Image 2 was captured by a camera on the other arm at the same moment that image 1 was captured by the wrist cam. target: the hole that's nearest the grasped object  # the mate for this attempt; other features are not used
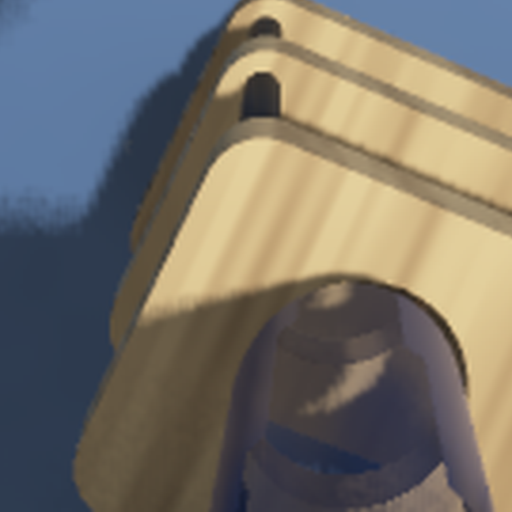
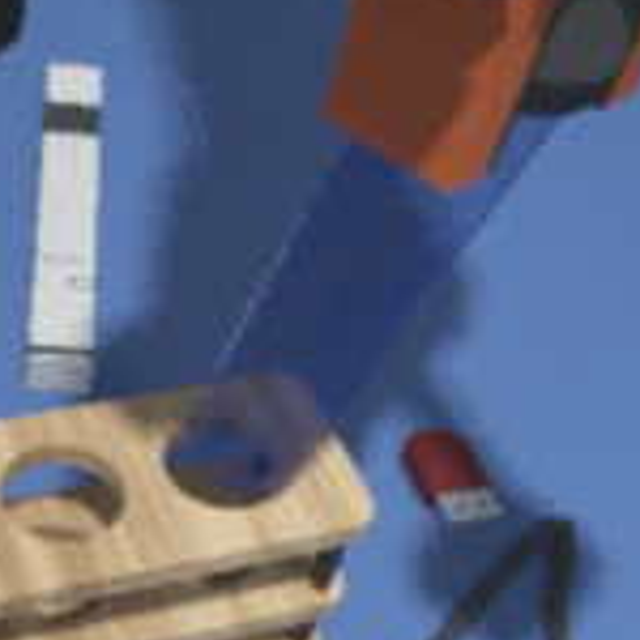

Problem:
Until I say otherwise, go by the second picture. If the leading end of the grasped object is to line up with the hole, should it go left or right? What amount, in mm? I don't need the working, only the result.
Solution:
3.1 mm left
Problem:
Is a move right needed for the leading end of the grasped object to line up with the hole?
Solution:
No
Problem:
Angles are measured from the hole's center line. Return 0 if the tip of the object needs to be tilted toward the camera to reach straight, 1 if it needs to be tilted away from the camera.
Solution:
0
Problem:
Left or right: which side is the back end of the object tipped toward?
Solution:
Right
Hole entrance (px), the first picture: (355, 395)
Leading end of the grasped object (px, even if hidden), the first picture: (347, 407)
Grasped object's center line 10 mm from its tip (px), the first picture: (348, 449)
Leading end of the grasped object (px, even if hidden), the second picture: (243, 446)
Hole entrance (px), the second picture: (223, 461)
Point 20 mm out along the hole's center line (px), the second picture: (240, 394)
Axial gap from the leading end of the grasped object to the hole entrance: 6.5 mm
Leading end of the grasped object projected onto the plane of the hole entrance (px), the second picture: (237, 467)
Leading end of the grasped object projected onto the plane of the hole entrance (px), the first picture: (344, 370)
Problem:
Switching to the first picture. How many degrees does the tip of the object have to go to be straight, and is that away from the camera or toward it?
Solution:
13°, toward the camera
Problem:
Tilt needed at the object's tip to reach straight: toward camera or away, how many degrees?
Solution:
Toward, 13°
